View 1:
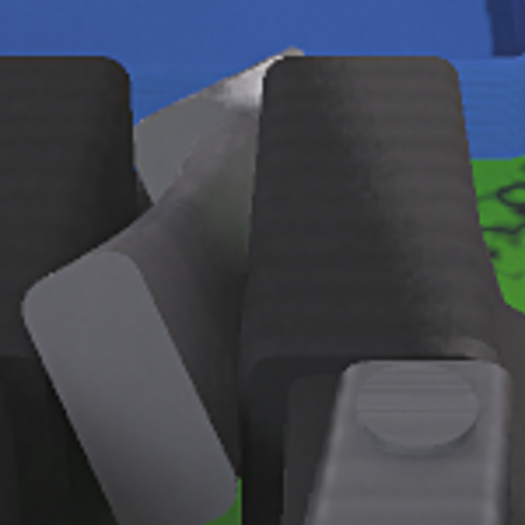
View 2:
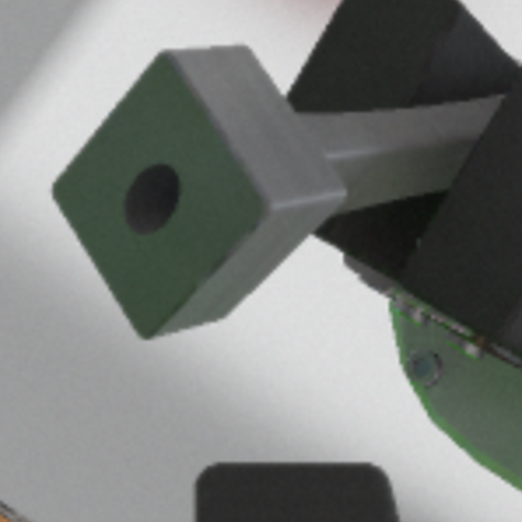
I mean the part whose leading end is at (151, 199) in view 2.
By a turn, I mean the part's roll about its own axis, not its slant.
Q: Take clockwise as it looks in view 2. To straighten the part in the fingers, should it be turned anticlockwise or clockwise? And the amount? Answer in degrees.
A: Anticlockwise, 26°

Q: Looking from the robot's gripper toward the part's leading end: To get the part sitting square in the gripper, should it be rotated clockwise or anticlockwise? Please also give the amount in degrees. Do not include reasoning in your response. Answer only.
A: Clockwise, 26°

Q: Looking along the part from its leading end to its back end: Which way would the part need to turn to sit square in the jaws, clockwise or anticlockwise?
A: Anticlockwise
